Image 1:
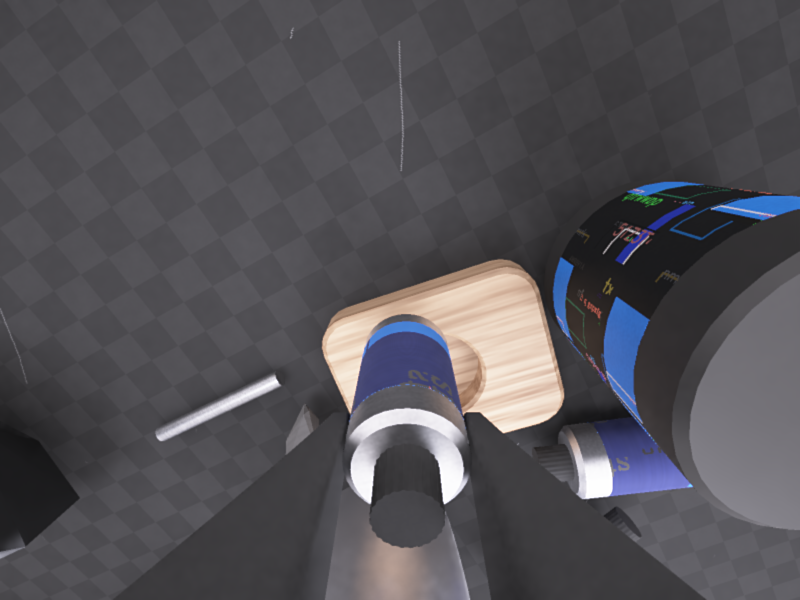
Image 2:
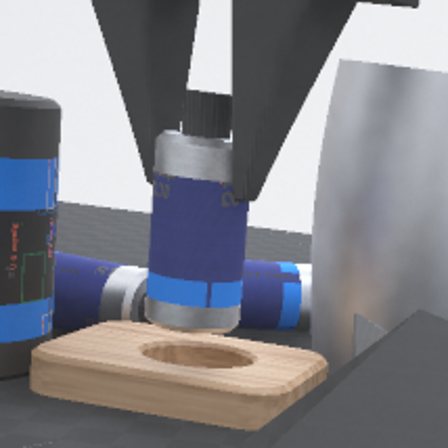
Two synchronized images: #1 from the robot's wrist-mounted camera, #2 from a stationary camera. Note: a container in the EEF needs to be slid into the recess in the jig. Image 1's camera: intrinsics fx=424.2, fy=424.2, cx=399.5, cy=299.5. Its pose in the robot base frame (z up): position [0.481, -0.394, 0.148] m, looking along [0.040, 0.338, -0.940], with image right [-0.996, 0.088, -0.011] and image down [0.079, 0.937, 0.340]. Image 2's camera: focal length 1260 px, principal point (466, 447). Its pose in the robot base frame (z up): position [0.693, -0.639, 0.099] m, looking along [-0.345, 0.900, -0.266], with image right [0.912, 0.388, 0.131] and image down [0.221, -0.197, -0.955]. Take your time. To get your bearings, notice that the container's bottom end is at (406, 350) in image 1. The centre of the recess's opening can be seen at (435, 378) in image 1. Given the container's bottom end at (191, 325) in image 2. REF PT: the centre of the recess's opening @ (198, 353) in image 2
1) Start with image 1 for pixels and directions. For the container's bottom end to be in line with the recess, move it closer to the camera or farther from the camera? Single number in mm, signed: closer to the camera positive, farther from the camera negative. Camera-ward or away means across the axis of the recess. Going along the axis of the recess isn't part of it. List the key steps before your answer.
Image 1: leading end at (406, 350), recess at (435, 378)
Image 2: leading end at (191, 325), recess at (198, 353)
Let g be the gap along the axis, d the offset away from image 1's camera, and s the offset to the right in image 1
s ≈ -9.3 mm
In image 1 it looks -9.9 mm out along the axis: 0.51 g + 0.86 d + 0.05 s = -9.9
In image 2 it looks 8.0 mm out along the axis: 0.98 g + 0.18 d + 0.12 s = 8.0
Solving: g = 12.7 mm, d = -18.5 mm
Final answer: -18.5
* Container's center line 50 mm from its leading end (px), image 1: (406, 457)
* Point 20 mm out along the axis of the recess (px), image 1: (440, 410)
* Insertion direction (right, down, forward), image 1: [0.01, -0.34, 0.94]
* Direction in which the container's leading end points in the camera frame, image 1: [0.01, -0.34, 0.94]
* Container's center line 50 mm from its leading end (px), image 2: (204, 150)
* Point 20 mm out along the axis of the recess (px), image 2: (203, 289)
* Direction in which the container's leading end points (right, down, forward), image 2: [-0.13, 0.96, 0.27]
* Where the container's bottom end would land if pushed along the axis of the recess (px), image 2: (188, 368)
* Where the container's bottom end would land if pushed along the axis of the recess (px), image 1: (406, 333)
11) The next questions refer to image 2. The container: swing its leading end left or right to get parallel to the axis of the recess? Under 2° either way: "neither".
neither
